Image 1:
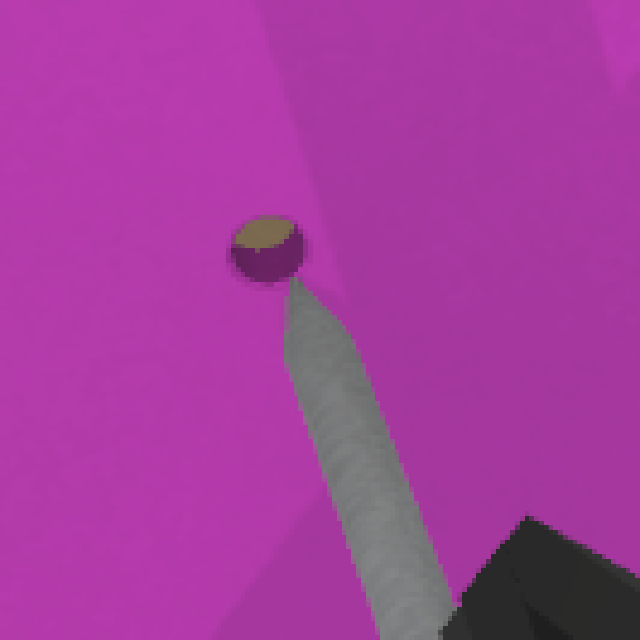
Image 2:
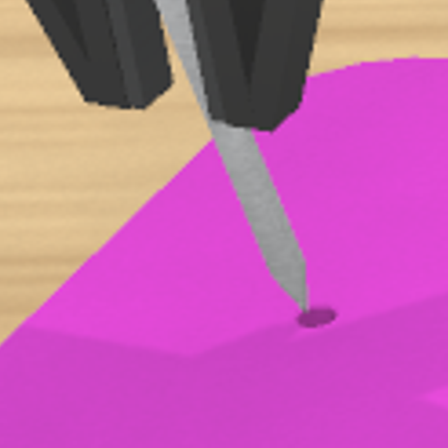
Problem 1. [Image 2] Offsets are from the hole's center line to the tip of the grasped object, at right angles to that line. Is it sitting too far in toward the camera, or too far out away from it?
Too far in toward the camera

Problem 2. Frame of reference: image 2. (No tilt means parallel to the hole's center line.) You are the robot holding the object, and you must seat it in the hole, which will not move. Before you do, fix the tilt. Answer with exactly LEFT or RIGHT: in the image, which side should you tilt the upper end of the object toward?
RIGHT

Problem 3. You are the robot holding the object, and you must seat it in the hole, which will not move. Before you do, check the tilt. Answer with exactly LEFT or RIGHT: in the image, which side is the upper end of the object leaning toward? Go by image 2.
LEFT

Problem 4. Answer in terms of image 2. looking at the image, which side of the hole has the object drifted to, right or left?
left

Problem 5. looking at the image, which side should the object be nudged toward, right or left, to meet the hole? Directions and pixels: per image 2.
right

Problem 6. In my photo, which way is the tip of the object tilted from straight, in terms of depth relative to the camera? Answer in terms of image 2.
Away from the camera

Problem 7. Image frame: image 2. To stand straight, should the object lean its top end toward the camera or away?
away
